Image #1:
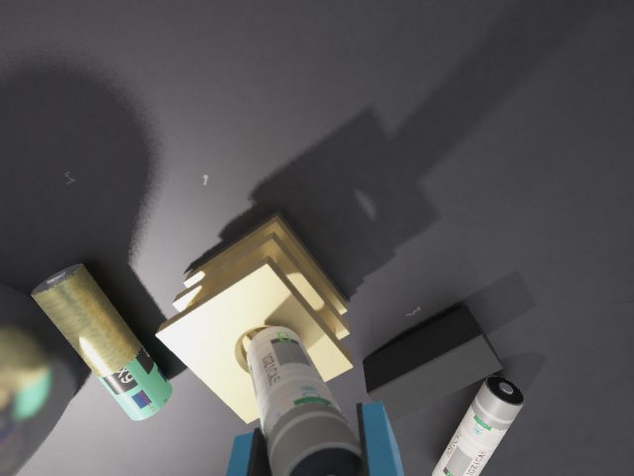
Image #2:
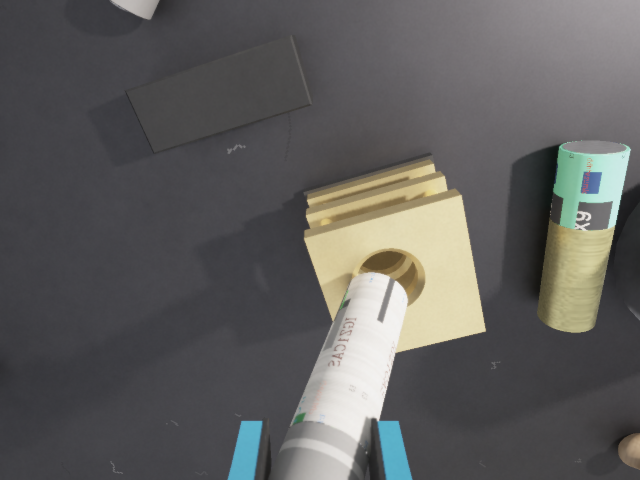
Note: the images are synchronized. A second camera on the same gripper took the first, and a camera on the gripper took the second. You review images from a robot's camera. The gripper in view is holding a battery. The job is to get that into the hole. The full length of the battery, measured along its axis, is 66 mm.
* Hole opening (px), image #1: (268, 353)
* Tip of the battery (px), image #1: (275, 353)
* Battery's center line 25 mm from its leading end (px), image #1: (289, 388)
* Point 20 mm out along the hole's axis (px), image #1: (261, 397)
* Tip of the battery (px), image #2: (376, 295)
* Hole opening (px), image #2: (388, 281)
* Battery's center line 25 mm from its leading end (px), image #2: (356, 359)
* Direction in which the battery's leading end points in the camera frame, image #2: [0.31, -0.56, 0.77]
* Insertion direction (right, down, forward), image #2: [0.00, -0.42, 0.91]
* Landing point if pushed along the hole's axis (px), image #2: (375, 288)
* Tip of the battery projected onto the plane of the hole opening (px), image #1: (276, 344)

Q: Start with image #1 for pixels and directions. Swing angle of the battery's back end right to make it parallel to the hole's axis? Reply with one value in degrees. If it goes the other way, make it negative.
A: -11

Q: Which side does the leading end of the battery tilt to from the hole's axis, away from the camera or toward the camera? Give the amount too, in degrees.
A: 18° away

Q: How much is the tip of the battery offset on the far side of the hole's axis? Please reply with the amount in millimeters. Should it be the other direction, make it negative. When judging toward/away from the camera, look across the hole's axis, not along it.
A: -4

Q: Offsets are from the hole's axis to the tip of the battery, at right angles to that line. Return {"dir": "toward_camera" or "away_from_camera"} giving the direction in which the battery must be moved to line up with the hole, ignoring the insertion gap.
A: {"dir": "away_from_camera"}

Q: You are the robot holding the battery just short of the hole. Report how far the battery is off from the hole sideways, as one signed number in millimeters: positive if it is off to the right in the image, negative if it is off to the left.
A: +2 mm

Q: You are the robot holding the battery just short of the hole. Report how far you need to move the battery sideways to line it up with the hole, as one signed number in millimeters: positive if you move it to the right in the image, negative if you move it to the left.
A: -2 mm

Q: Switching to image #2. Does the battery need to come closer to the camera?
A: Yes.

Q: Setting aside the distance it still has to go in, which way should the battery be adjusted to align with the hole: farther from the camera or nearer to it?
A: Nearer

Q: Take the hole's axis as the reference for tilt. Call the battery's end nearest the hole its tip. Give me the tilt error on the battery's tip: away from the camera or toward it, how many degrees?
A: Toward the camera, 6°
